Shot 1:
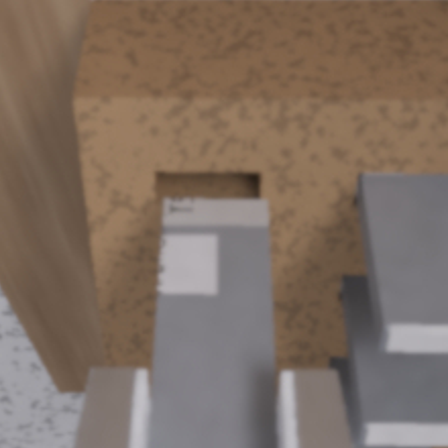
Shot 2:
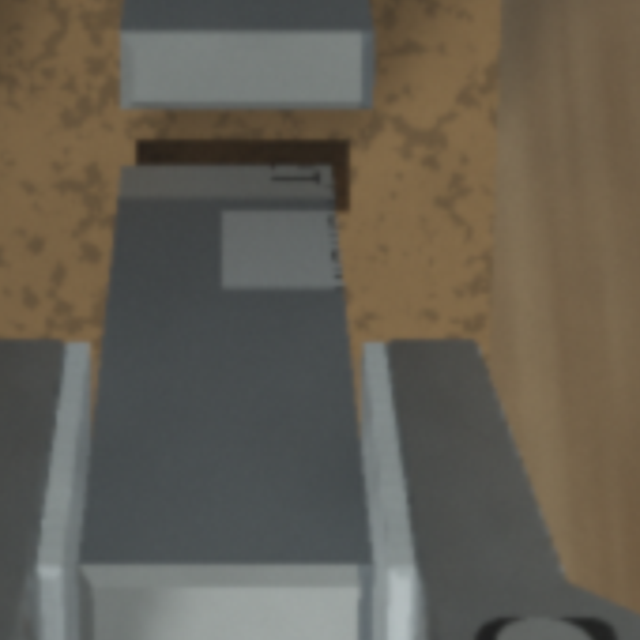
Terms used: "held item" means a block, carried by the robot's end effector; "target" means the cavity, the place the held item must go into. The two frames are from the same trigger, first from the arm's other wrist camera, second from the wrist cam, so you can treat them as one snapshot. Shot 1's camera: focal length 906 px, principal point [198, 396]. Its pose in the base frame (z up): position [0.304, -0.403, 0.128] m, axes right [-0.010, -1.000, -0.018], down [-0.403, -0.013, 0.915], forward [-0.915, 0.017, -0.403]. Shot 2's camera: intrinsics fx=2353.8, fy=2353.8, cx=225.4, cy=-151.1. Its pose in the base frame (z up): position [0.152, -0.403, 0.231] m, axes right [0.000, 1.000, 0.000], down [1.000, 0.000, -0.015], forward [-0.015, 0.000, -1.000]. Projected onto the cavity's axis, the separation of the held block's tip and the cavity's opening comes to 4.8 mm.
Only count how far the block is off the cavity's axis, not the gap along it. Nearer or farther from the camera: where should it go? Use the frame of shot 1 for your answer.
nearer
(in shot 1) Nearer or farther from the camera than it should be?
farther
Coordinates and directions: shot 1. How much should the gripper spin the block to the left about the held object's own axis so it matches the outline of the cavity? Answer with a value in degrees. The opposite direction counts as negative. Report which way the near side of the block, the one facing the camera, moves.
0
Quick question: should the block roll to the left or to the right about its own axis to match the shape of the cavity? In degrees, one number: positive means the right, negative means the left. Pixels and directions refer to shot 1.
0
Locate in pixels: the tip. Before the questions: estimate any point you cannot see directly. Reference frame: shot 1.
[215, 209]
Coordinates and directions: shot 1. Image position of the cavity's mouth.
[207, 187]
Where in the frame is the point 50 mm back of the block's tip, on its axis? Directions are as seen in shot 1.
[212, 446]
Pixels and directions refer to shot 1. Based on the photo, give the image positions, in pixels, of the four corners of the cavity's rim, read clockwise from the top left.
[154, 171], [261, 172], [260, 204], [155, 203]
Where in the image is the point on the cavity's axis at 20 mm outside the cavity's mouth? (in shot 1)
[206, 266]
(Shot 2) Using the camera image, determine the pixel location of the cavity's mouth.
[242, 176]
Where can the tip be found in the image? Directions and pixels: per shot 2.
[225, 191]
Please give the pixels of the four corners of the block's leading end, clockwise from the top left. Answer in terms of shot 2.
[132, 170], [318, 170], [318, 212], [133, 212]
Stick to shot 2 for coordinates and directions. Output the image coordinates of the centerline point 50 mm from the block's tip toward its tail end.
[225, 520]
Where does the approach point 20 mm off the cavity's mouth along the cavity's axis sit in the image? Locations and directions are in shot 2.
[244, 281]
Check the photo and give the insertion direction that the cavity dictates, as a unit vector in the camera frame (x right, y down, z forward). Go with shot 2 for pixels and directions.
[0.00, -0.27, 0.96]
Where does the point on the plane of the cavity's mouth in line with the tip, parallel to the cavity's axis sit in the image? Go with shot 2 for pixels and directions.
[225, 168]
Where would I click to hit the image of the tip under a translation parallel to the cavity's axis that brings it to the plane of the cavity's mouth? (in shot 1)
[216, 191]
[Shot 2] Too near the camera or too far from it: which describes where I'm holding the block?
Too near the camera.
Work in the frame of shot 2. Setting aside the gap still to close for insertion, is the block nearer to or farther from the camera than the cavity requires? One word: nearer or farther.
nearer
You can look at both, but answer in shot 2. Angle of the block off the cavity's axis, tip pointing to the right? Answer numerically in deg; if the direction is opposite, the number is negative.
0
